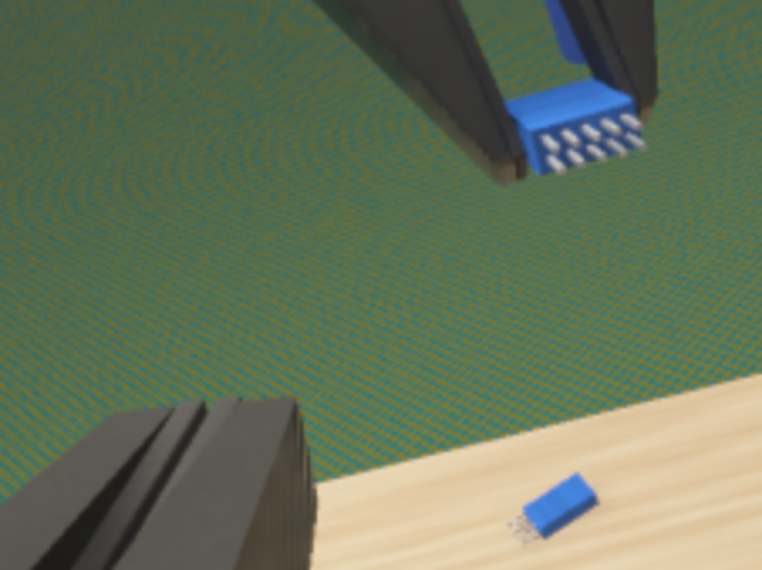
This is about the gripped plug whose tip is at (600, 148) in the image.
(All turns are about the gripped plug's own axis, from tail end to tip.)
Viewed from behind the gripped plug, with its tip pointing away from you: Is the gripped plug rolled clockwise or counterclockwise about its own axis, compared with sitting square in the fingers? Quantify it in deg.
7 degrees counterclockwise
